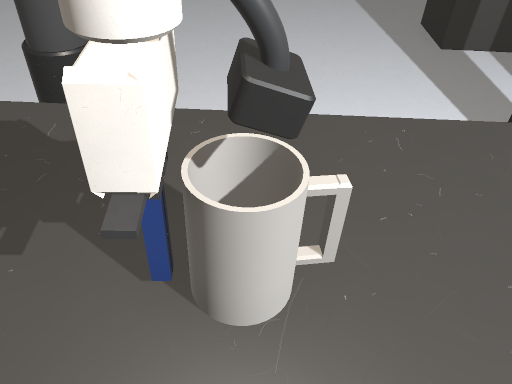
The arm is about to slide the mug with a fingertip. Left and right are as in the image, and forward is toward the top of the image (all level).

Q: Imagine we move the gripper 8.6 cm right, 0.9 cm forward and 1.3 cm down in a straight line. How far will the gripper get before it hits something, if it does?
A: About 1.0 cm
